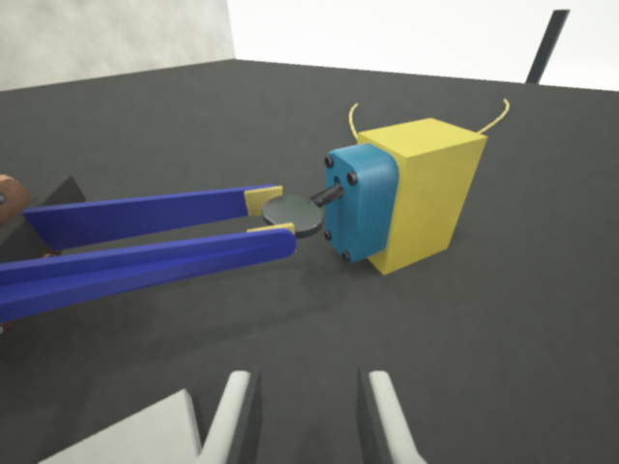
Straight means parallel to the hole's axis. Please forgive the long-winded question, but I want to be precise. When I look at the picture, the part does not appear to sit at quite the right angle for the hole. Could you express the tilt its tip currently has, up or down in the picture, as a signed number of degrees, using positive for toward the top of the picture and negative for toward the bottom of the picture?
+10°

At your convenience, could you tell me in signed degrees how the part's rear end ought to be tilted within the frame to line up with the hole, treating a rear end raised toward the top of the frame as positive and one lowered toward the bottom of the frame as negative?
+10°

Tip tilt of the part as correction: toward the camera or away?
As correction, the tip should be tilted 12° toward the camera.

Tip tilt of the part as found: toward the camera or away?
As found, the tip is tilted 12° away from the camera.

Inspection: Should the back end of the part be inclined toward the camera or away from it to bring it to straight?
The back end should be inclined 12° away from the camera.

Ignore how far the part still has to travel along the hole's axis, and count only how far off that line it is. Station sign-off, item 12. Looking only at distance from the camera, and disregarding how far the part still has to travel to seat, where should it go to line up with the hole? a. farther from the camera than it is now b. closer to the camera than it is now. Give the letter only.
a

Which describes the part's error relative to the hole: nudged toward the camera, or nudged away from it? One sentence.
It's nudged toward the camera.

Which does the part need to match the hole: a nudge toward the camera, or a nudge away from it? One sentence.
It needs a nudge away from the camera.

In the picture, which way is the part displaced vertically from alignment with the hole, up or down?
Down

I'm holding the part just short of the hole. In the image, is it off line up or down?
down
